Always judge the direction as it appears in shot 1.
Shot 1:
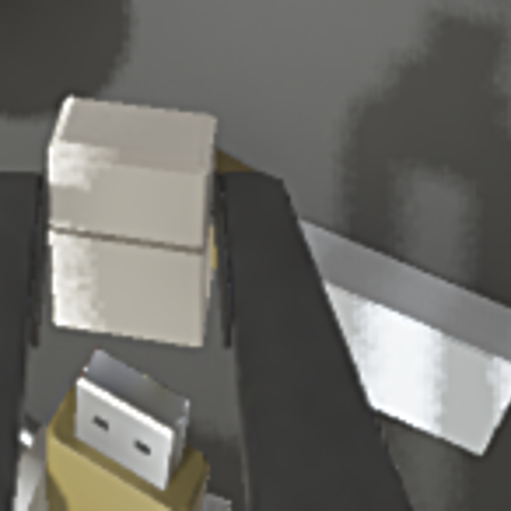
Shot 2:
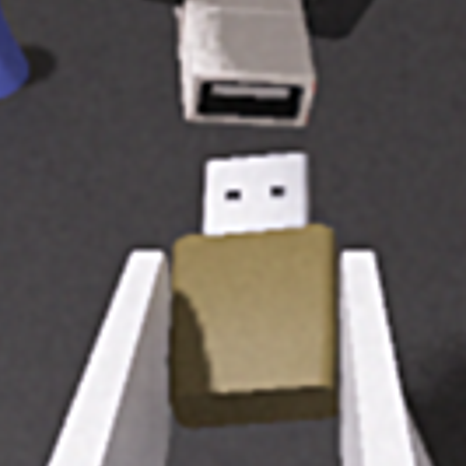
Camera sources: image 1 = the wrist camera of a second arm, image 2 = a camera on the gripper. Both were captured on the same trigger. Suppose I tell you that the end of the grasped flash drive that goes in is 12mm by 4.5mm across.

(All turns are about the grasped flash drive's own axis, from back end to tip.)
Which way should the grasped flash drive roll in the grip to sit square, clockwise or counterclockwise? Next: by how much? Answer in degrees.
Counterclockwise, 8°
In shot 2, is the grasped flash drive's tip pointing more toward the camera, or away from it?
Away
